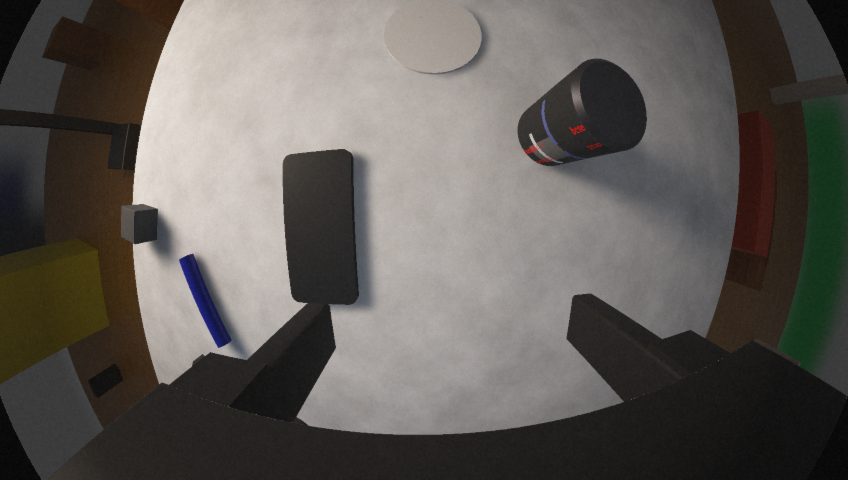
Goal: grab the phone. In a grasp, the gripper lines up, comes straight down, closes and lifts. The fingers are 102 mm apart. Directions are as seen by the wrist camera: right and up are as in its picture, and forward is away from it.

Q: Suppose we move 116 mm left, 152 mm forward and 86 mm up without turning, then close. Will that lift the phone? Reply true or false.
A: true

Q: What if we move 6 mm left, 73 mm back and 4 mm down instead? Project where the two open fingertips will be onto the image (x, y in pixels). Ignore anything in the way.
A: (214, 434) and (678, 411)

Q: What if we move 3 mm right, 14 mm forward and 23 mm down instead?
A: (351, 362) and (555, 352)

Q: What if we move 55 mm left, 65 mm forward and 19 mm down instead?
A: (289, 319) and (437, 323)

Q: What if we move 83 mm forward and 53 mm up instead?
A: (369, 217) and (513, 214)
